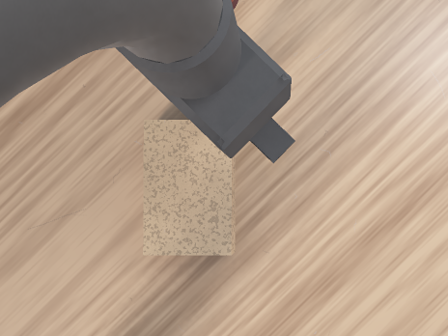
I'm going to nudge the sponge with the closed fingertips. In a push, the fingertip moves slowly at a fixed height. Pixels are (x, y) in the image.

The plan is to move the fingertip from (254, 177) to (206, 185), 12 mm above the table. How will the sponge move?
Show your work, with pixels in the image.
In the image, it goes mostly left.
The center of mass is at (190, 187).
The push's line passes through the center of mass.
Pushing left, through the center of mass, slides it with almost no turn.
Answer: It slides along with almost no turn.
